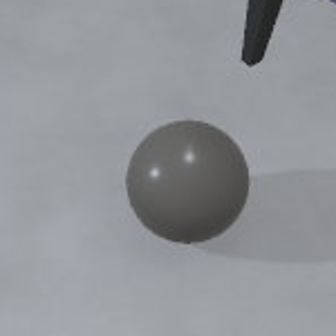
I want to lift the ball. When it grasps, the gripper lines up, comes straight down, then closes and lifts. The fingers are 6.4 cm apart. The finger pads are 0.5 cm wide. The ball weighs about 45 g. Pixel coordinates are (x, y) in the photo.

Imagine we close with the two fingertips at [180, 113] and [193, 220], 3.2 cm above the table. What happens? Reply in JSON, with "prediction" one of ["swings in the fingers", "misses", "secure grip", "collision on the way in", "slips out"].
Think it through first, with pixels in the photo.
Way in: clear.
The fingers overlap it by 2.0 cm from their tips.
Width at the pads: 5.0 cm
Once gripped, the pads press on it about 10° from head-on.
Weight: about 45 g
Center of mass: [187, 182], 0.0 cm horizontally from the middle of where it's gripped
The pads can hold that.
Answer: {"prediction": "secure grip"}
